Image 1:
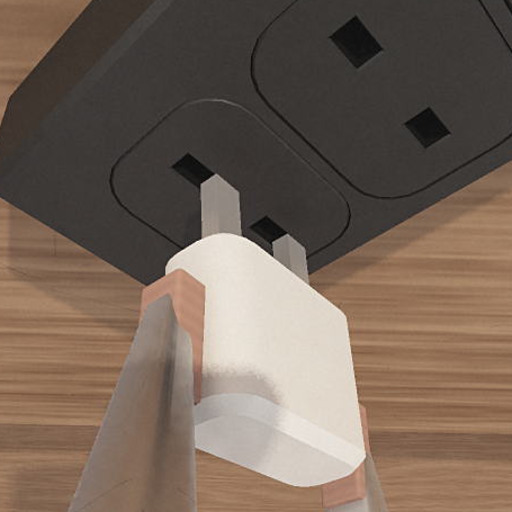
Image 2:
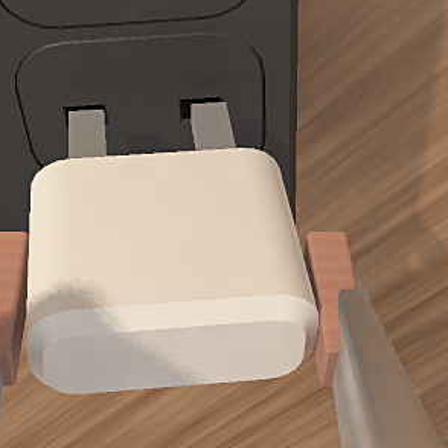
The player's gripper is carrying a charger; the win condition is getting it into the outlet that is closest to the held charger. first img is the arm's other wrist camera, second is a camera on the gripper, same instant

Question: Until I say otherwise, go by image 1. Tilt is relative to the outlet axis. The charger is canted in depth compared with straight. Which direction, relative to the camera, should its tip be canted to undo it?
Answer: Away from the camera

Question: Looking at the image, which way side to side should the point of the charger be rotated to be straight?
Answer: Right

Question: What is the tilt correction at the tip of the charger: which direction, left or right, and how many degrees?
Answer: Right, 5°

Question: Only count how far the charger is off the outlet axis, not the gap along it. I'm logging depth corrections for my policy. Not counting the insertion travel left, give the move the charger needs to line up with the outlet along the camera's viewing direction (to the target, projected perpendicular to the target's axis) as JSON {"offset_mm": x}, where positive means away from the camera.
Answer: {"offset_mm": 3}

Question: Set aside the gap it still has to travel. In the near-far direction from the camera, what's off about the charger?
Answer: It's too near the camera.

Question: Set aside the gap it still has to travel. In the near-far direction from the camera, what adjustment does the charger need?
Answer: Move it farther from the camera.

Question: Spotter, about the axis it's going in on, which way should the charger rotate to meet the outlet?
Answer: Counterclockwise

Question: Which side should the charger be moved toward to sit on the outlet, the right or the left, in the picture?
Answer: left

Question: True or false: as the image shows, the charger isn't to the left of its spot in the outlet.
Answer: True
